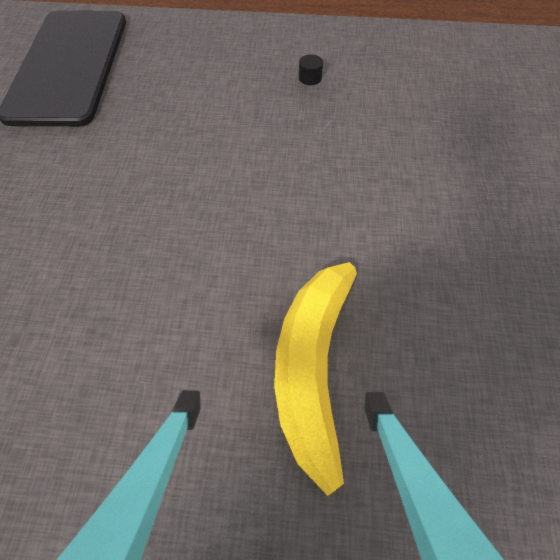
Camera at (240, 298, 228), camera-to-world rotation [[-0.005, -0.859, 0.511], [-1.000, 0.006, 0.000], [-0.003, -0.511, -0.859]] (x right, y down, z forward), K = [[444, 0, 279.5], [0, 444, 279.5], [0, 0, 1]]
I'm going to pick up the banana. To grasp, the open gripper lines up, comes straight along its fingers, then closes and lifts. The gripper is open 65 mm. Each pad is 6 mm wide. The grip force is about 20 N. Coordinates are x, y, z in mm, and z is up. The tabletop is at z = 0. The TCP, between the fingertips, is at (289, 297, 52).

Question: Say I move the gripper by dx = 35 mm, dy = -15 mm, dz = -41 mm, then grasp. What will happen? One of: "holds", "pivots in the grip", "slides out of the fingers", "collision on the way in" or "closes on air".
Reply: holds

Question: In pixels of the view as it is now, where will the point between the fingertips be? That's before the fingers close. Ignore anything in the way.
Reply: (310, 354)

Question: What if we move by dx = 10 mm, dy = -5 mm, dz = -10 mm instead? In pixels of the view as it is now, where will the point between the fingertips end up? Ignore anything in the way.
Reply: (294, 384)

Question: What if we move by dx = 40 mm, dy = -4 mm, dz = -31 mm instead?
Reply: (289, 339)

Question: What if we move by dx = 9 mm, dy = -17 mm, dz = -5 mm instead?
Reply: (323, 382)

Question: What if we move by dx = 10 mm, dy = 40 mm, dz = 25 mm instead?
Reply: (171, 353)
